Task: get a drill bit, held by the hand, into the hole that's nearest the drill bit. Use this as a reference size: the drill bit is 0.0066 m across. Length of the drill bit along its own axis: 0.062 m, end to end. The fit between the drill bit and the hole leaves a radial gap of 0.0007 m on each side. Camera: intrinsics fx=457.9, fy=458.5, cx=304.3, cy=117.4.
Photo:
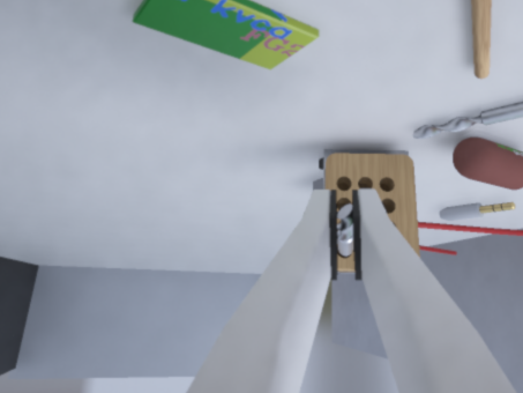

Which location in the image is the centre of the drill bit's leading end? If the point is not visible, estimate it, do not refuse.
(345, 248)
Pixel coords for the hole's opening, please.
(344, 250)
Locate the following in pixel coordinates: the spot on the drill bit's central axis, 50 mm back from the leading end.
(345, 220)
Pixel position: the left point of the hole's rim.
(336, 250)
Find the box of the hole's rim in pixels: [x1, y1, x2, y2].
[336, 241, 352, 258]
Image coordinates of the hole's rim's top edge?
(344, 241)
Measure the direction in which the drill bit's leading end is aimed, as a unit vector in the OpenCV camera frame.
[0.08, 0.45, 0.89]
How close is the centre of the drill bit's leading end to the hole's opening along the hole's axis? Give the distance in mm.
Hard to tell from nearly end-on: about 13 to 38 mm. A look from the side would settle it.
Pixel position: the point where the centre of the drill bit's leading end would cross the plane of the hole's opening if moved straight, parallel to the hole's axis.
(343, 253)
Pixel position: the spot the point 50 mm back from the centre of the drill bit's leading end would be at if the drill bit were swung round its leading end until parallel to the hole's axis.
(353, 234)
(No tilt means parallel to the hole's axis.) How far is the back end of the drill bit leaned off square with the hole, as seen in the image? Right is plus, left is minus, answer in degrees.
-3°
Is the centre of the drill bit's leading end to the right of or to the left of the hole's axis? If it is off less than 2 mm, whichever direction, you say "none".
none
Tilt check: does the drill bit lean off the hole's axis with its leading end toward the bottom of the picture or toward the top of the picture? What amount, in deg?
down, 5°
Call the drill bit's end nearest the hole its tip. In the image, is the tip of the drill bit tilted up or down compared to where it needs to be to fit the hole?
down
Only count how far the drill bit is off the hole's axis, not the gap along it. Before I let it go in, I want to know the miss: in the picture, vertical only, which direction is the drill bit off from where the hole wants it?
Down
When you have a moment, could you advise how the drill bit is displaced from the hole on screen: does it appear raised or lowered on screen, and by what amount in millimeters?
Lowered, 1.5 mm
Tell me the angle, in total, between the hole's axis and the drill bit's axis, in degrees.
6°
